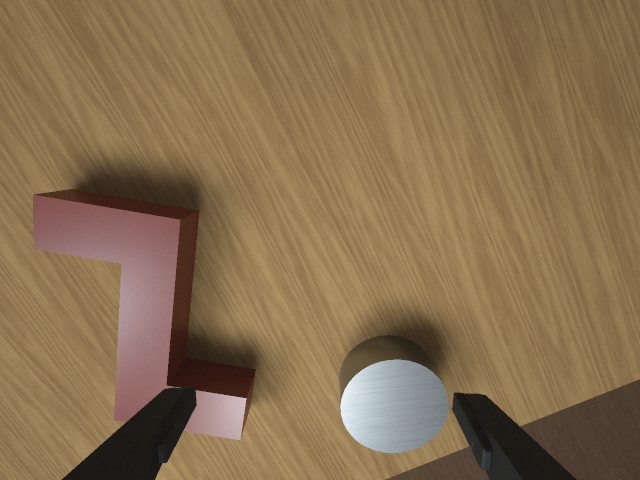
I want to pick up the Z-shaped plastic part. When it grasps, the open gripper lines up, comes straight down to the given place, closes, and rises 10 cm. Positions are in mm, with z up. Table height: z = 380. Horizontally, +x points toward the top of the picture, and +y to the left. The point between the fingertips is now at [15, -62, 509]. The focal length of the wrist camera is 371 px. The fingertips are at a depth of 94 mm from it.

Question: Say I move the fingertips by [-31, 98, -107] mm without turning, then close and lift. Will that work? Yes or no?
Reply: Yes
